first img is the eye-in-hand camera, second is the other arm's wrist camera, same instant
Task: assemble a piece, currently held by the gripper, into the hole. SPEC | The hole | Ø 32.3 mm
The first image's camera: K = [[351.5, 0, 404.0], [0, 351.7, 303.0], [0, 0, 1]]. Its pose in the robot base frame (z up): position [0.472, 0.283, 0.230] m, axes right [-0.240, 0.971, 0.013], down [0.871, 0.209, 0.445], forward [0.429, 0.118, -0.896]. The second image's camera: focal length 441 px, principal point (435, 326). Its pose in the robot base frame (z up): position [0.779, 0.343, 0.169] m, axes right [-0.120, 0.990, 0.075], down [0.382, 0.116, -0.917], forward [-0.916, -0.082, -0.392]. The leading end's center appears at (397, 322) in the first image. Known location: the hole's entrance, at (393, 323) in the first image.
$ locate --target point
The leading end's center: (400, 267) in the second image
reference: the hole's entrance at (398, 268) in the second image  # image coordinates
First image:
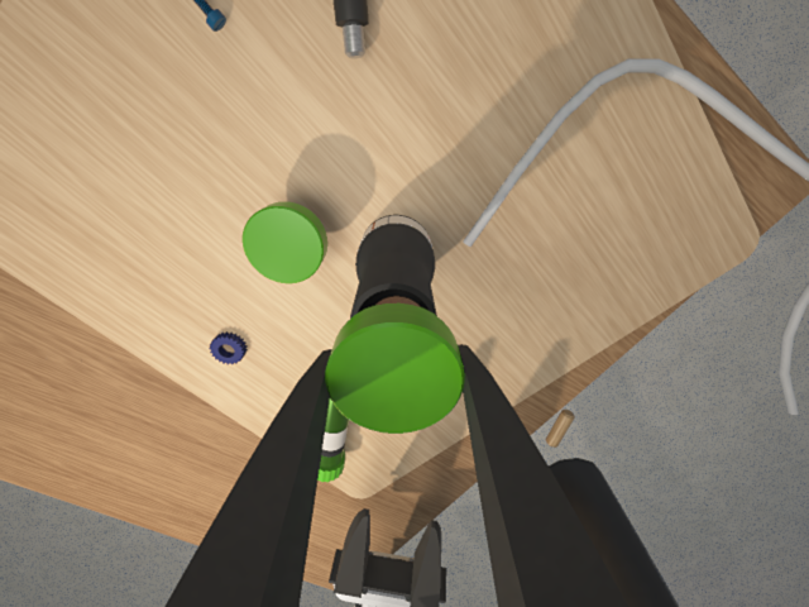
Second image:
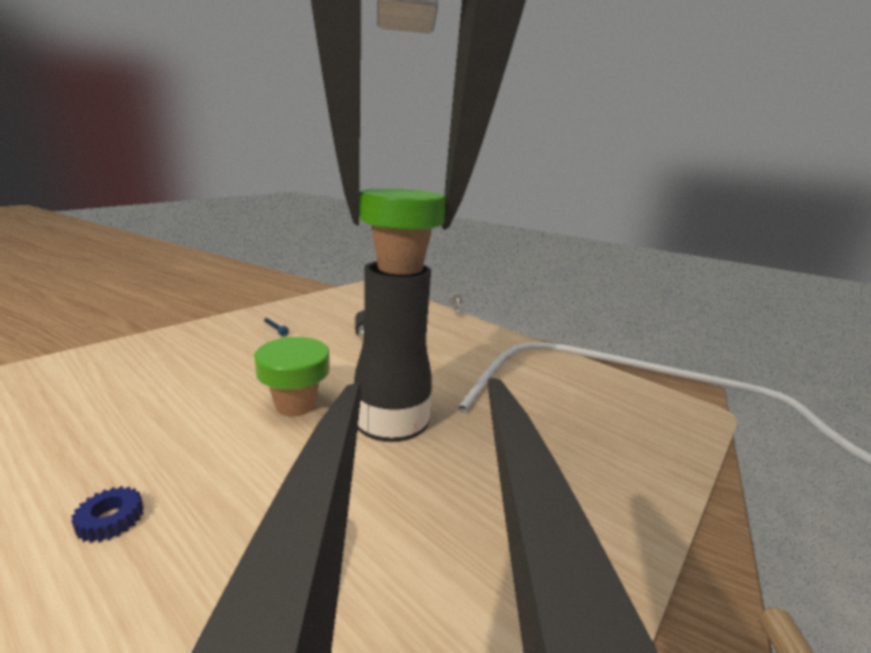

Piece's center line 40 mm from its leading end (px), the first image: (395, 384)
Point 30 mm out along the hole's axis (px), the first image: (392, 366)
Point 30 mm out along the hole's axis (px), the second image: (400, 213)
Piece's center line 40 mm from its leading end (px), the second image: (403, 193)
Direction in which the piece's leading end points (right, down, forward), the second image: [-0.07, 0.92, 0.39]
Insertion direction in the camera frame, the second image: [-0.07, 0.92, 0.39]
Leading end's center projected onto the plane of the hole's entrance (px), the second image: (400, 268)
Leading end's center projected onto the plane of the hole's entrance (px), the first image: (397, 322)
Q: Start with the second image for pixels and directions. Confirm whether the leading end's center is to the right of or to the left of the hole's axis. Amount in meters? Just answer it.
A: Right, 0.0013 m
